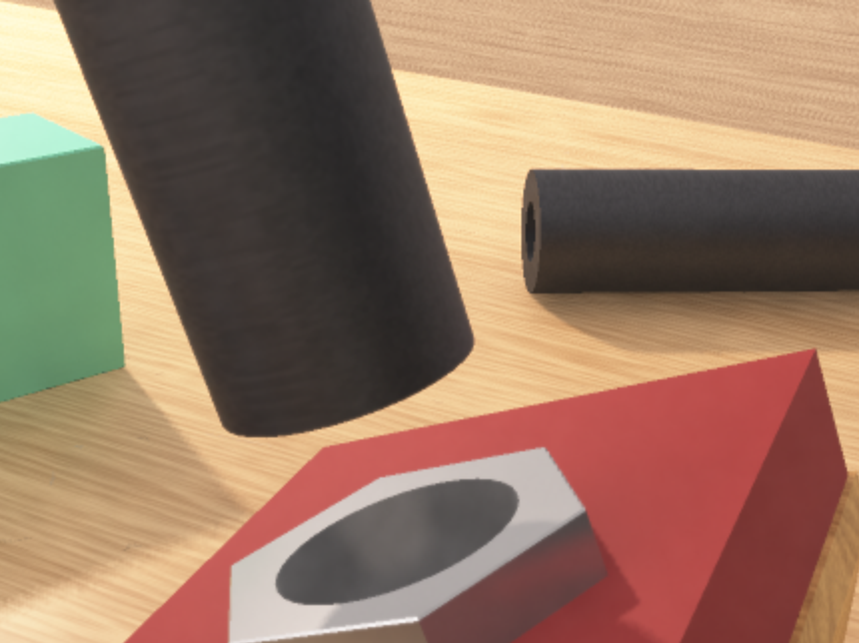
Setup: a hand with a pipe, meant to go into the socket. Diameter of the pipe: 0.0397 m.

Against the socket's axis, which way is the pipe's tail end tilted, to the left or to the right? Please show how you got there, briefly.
Leading end at [347, 378]
50 mm back along its center line: [227, 37]
If it were straight, that would be at [214, 41]
The difference has a component of 12.8 px to the right
At about 7.4 px/mm, that's 12.8 / 7.4 = 1.7 mm
Its tail end leans asin(1.7 / 50) = 2° that way, so its leading end points to the left
=> right

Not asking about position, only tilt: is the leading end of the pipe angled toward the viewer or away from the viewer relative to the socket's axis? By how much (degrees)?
3° away
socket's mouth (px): [396, 538]
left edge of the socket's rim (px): [275, 586]
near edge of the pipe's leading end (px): [362, 416]
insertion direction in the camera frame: [0.33, 0.86, 0.40]
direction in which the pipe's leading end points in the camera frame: [0.29, 0.85, 0.44]
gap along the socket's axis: 25.8 mm
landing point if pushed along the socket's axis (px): [406, 529]
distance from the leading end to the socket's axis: 2.9 mm
